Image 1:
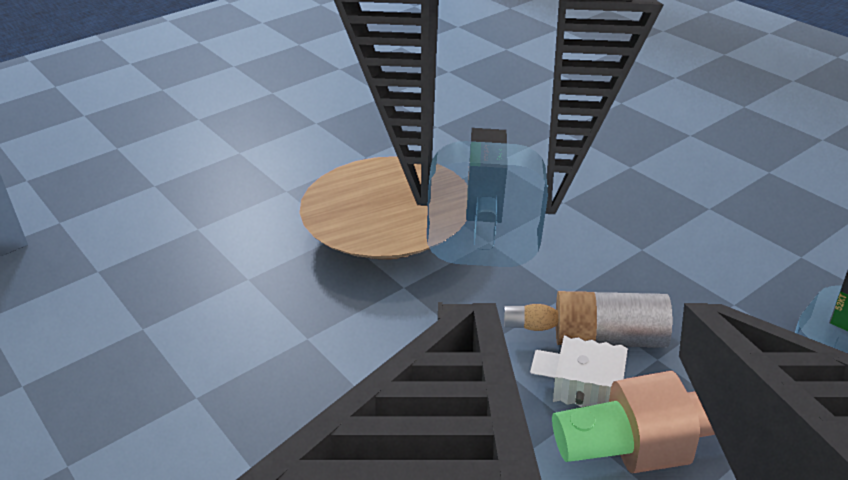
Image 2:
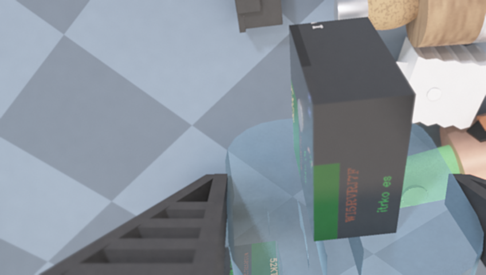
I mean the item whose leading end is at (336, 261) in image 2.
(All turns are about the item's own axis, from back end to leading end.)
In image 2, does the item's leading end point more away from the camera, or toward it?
Away
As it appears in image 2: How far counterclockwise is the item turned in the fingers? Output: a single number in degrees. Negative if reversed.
3
